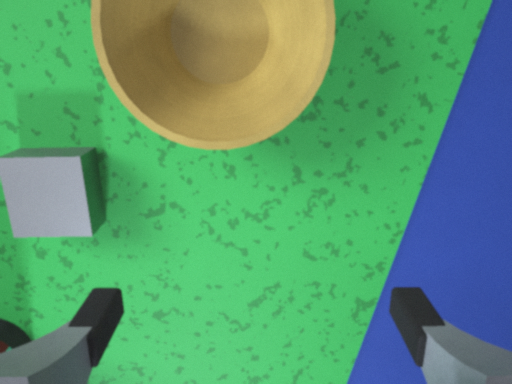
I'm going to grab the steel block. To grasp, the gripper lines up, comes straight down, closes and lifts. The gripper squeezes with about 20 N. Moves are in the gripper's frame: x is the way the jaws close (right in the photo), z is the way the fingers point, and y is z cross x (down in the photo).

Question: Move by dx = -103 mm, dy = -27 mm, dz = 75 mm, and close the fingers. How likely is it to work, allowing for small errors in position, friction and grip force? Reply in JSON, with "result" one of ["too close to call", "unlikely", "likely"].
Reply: {"result": "likely"}
